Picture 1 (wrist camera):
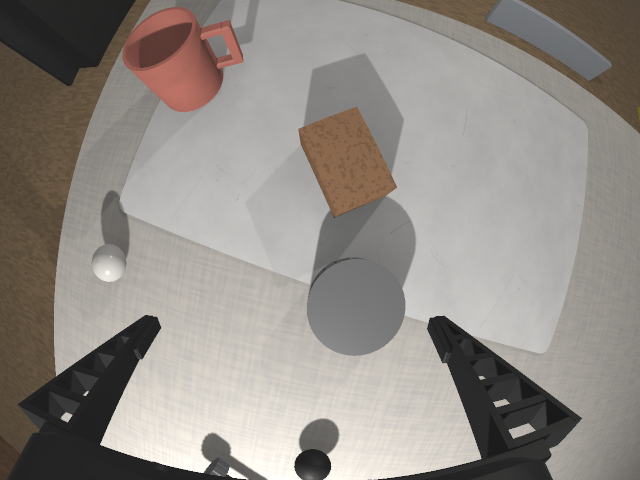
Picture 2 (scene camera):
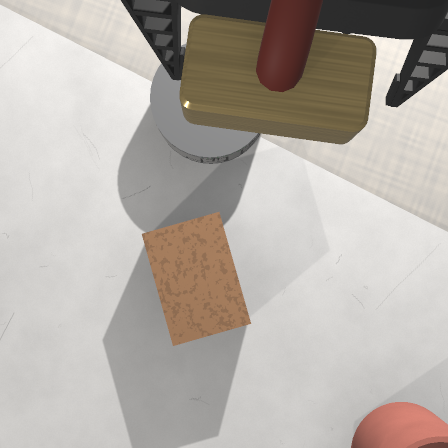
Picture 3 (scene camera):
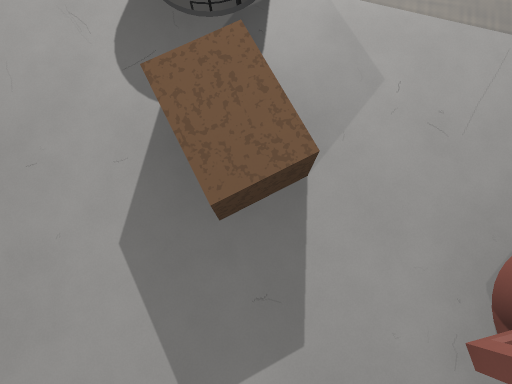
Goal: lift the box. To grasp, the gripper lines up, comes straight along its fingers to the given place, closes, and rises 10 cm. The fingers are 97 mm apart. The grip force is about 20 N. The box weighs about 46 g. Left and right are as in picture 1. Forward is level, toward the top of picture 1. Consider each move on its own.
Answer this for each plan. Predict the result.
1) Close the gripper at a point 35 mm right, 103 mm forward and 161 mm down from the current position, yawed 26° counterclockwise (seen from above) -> It's held firmly, and lifts cleanly.
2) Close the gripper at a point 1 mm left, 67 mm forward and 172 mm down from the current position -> A finger hits the box on the way in.
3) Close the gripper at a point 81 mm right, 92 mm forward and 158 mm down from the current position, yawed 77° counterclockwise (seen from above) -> A finger catches its edge, and pushes it aside.
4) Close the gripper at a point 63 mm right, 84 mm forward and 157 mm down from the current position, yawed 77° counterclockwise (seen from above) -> It slips out as the fingers close.
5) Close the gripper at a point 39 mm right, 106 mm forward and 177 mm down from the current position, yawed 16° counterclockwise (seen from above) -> It's held firmly, and lifts cleanly.
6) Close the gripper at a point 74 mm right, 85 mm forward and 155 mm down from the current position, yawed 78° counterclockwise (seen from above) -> It slips out as the fingers close.
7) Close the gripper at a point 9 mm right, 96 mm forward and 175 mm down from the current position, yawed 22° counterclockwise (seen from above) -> A finger hits the box on the way in.
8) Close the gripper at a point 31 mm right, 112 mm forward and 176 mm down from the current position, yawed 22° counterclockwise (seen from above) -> It's held firmly, and lifts cleanly.
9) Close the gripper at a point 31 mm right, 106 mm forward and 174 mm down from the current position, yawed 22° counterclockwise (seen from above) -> It's held firmly, and lifts cleanly.
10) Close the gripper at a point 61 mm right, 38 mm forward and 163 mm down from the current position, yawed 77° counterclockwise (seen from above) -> A finger hits the can on the way in.
